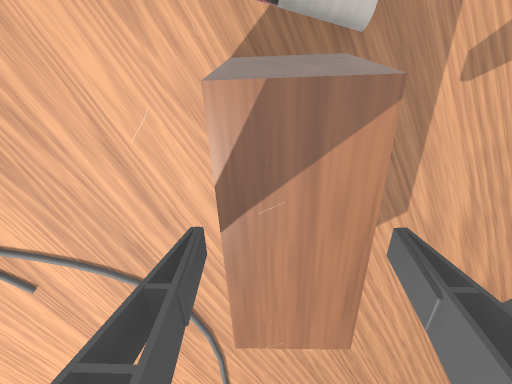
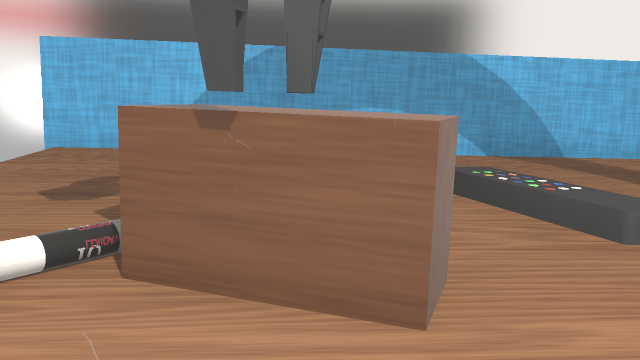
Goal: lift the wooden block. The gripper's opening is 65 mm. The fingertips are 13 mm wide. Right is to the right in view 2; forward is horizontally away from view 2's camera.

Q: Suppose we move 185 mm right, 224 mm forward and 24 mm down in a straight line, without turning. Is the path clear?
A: Yes
